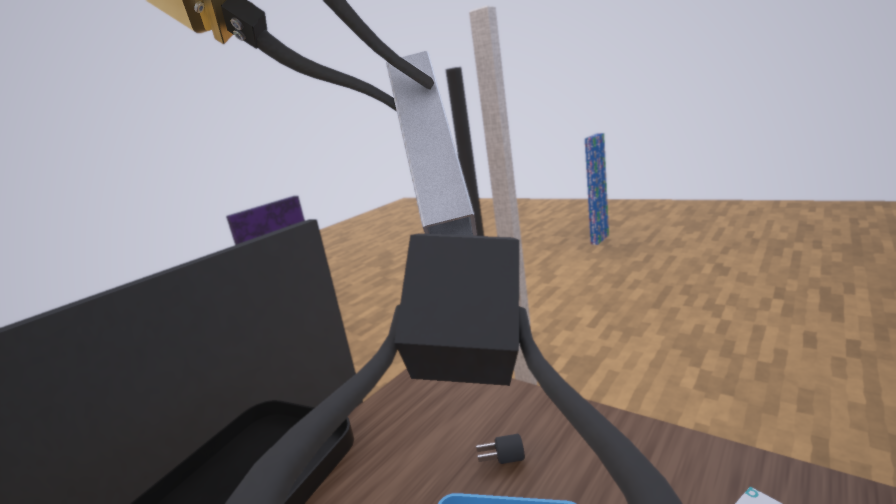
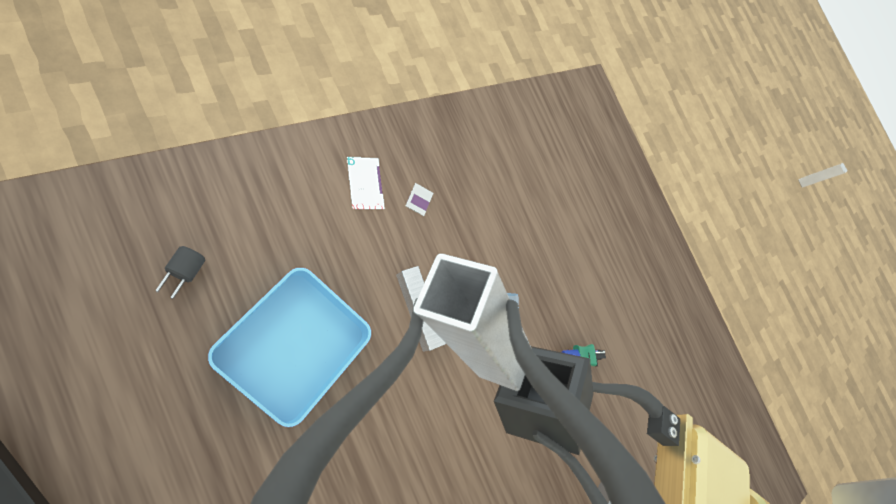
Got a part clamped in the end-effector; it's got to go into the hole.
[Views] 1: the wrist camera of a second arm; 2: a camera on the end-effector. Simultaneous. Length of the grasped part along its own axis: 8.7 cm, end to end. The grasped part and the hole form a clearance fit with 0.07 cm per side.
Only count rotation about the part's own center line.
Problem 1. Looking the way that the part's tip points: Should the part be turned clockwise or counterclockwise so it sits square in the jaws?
Counterclockwise
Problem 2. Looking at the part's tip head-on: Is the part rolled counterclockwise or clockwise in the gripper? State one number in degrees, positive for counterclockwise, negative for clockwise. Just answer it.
20
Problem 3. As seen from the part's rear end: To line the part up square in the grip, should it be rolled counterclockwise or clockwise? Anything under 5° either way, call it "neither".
Counterclockwise
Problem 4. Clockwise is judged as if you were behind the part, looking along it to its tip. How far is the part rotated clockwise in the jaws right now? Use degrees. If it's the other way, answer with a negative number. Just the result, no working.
20
